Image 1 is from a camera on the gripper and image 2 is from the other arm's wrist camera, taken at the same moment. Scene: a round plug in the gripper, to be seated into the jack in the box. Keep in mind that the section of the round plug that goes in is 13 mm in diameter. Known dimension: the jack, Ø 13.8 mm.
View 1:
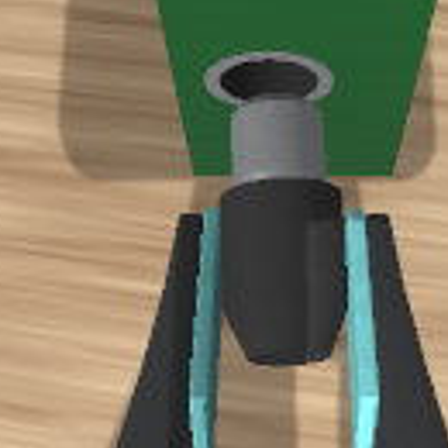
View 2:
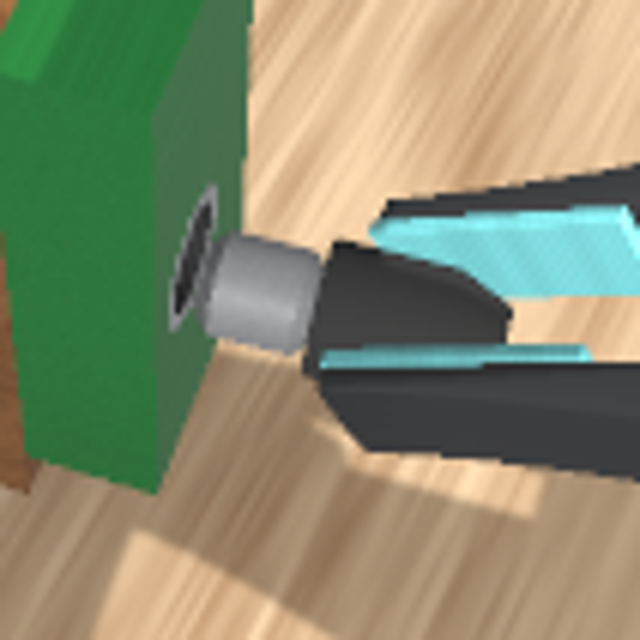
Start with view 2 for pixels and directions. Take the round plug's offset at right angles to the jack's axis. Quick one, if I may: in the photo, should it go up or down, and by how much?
Up, 2 mm
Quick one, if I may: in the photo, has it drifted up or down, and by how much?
Down, 2 mm
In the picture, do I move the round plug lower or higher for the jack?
Move it higher in the picture.
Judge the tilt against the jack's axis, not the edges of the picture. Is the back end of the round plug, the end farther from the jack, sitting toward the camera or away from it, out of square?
Away from it
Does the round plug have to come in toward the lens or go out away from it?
in
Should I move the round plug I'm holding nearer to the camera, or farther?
I should move it nearer.
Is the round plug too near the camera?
No
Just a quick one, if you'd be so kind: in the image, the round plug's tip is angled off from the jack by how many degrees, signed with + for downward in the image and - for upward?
+2°
